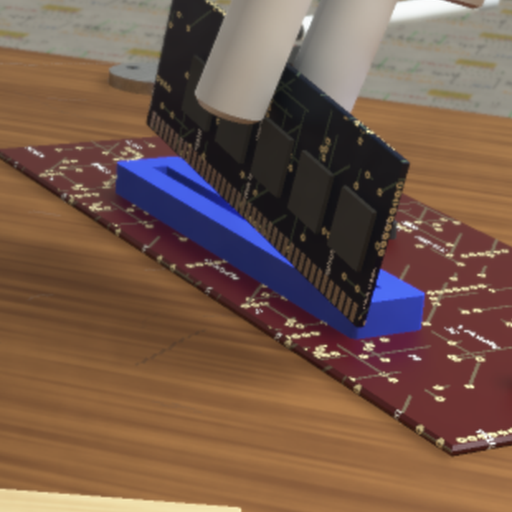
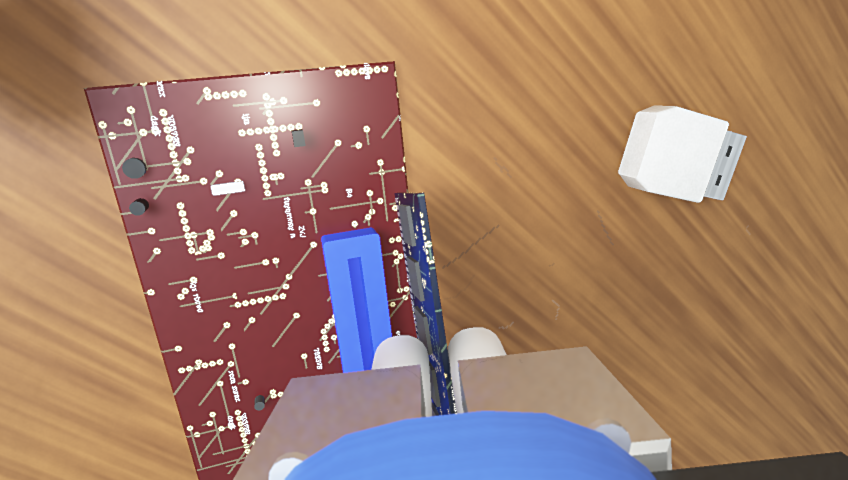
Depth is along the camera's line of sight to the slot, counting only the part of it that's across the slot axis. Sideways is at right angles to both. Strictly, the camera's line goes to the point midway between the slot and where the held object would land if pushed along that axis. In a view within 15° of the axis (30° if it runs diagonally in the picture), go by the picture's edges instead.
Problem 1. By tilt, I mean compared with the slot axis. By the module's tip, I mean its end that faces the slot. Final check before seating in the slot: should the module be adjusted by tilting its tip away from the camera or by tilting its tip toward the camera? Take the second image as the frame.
It should be adjusted by tilting its tip 11.6° toward the camera.

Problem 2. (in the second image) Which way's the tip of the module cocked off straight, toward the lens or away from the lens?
Away

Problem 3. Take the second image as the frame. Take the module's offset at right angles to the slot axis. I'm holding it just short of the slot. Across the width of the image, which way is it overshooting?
To the right.

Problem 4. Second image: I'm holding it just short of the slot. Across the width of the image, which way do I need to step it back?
To the left.

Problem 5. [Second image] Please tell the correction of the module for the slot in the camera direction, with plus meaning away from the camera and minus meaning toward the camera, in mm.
+14.6 mm

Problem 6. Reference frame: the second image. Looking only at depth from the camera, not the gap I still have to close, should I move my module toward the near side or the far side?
Toward the far side.

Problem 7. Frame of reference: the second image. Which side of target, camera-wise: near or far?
Near.
